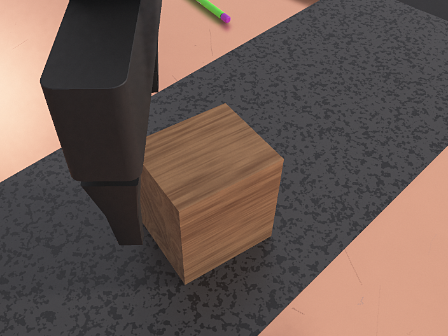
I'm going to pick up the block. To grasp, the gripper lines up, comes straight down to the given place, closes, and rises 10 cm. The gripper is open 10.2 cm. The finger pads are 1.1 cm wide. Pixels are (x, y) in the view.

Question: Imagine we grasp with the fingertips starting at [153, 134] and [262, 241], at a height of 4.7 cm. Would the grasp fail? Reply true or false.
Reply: false
